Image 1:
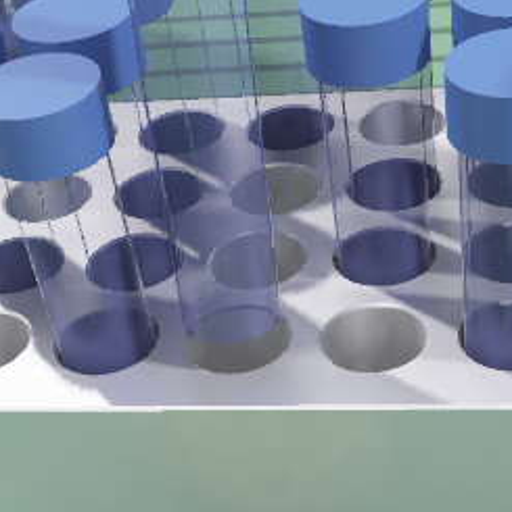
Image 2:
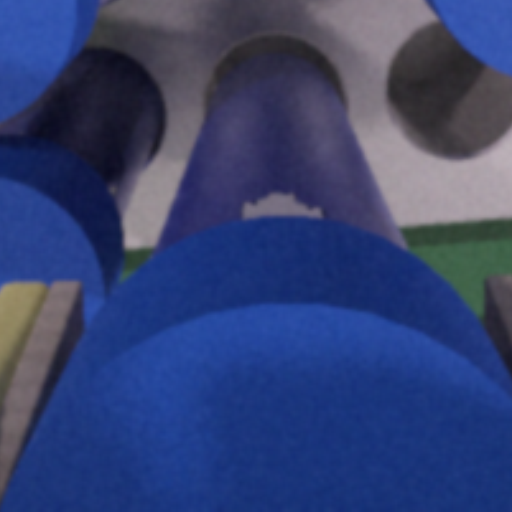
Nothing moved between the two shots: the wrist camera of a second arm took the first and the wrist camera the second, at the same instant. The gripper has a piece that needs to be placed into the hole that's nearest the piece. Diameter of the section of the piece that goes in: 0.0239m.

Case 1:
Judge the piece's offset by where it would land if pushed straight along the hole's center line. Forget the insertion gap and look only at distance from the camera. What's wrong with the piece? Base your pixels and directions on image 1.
Too close to the camera.
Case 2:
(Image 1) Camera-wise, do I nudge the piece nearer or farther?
farther
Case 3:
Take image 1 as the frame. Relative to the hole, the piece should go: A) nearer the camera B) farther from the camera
B
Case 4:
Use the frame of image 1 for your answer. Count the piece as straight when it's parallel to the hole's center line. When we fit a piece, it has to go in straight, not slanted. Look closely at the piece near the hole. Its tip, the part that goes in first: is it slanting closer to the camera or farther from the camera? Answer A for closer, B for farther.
A
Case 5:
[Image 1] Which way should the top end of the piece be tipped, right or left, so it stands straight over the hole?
It should be tipped left.
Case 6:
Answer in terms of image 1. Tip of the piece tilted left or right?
Left
